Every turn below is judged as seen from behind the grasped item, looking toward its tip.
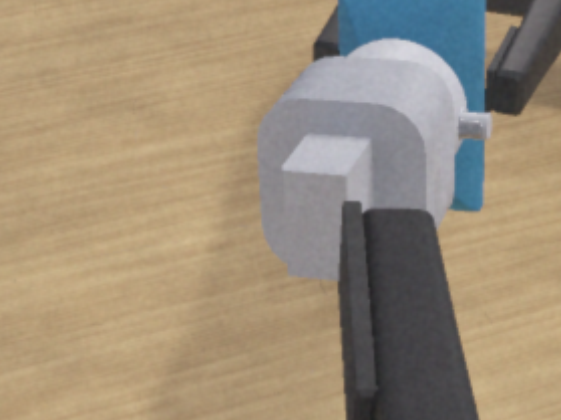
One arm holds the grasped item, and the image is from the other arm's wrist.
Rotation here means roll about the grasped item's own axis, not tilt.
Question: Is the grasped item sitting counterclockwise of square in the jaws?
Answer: no
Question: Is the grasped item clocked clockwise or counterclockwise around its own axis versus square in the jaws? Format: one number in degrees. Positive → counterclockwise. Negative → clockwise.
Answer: -6
